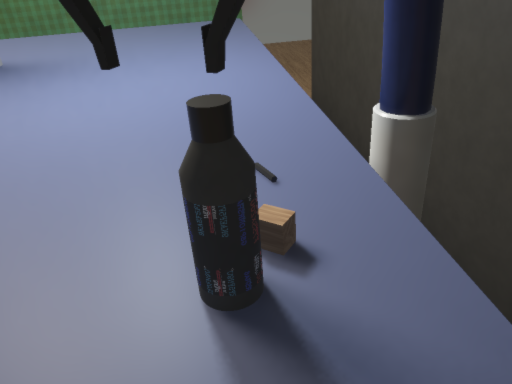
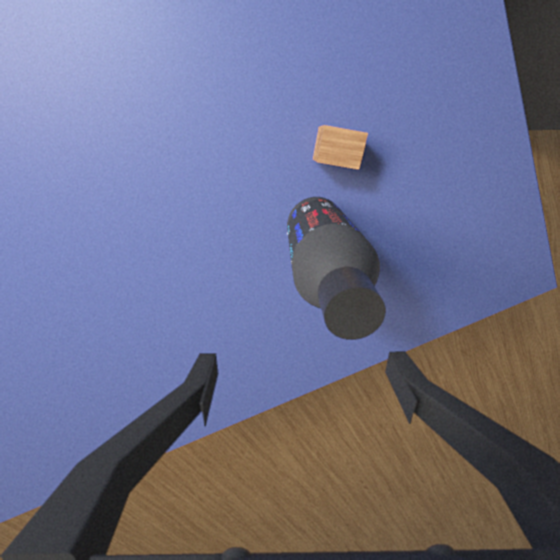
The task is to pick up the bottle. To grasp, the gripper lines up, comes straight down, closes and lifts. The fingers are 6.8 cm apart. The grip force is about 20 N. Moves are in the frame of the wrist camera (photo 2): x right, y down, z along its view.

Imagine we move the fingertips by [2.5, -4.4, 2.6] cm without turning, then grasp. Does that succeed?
No

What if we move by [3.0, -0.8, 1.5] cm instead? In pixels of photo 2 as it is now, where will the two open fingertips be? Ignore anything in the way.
[291, 336] and [442, 335]

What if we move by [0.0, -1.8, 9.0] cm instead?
[244, 302] and [340, 301]
